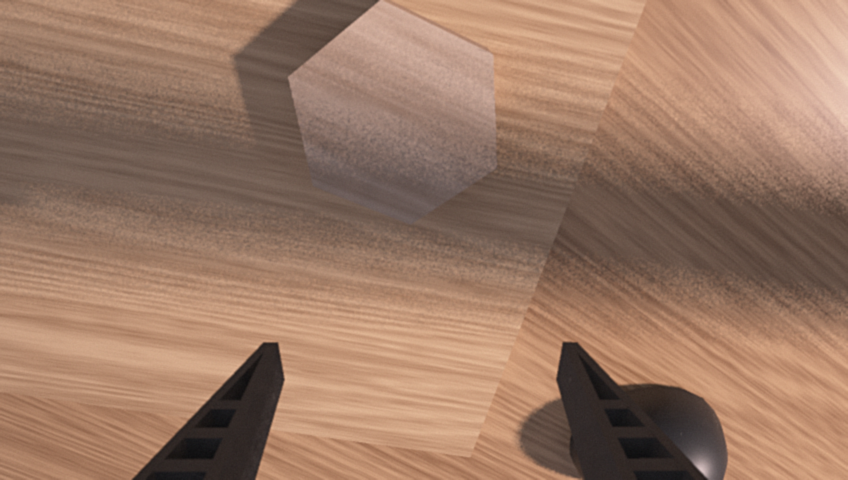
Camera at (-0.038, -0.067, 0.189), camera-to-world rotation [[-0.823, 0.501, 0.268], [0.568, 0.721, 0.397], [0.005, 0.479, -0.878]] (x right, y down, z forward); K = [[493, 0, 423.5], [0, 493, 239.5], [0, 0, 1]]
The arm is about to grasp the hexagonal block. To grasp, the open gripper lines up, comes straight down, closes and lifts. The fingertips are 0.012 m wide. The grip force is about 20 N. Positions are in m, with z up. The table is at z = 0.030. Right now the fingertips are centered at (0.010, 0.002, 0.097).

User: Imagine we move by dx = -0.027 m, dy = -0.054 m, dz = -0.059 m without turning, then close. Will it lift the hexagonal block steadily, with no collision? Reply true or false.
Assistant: true
